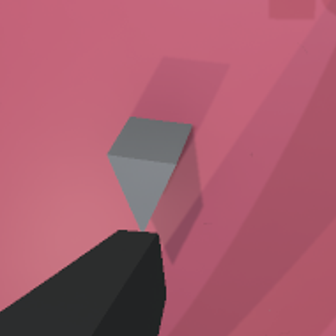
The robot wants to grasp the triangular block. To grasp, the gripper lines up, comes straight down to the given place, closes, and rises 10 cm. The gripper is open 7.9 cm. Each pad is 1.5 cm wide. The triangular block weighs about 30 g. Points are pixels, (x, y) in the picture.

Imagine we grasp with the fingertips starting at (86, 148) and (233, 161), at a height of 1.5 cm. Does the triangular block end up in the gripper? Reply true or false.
true
